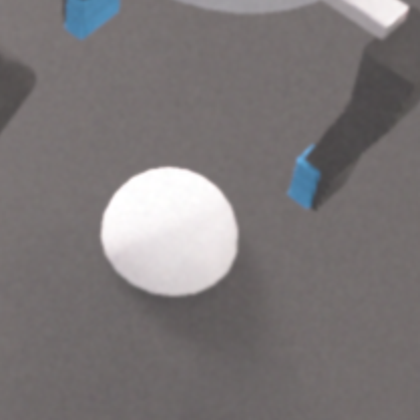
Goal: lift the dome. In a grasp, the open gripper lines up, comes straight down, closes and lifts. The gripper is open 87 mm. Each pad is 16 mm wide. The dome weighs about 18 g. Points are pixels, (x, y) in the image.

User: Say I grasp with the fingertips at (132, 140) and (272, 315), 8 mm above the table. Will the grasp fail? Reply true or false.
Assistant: false
